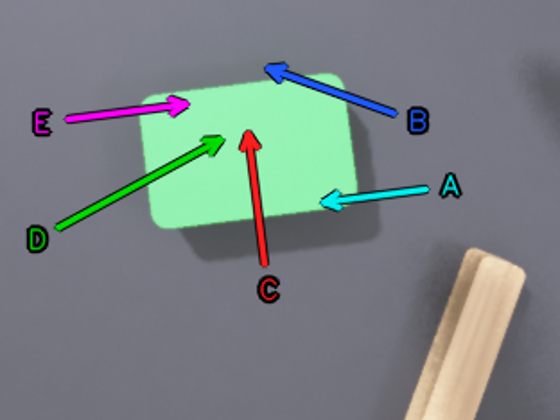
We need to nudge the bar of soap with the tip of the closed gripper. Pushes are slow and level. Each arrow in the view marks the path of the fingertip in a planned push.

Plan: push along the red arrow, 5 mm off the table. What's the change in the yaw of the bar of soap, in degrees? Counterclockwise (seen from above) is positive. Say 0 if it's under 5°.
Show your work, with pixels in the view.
The push goes from [264, 264] to [248, 134].
In the view, it goes mostly up.
The center of mass is at [249, 149].
The push's line passes through the center of mass.
Pushing up, through the center of mass, slides it with almost no turn.
Answer: 0
